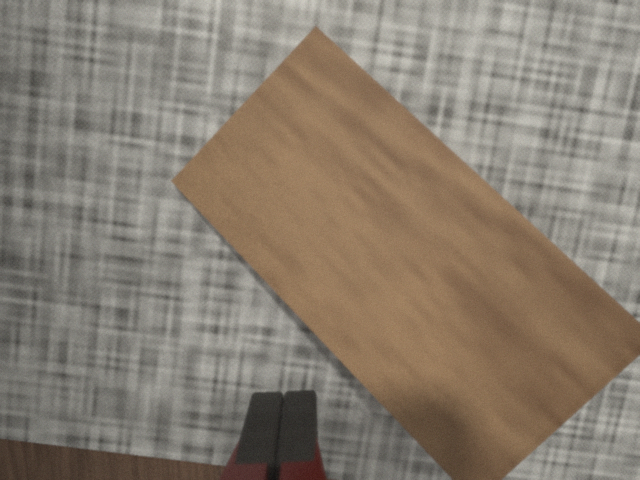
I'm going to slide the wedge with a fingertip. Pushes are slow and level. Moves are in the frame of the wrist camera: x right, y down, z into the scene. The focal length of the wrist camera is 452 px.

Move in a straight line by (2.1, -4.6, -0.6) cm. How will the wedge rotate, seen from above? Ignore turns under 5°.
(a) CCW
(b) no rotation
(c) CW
c

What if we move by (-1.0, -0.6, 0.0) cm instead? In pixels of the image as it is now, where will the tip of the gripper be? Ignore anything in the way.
(248, 400)

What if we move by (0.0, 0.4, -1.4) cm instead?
(280, 460)

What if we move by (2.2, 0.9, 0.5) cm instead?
(362, 445)
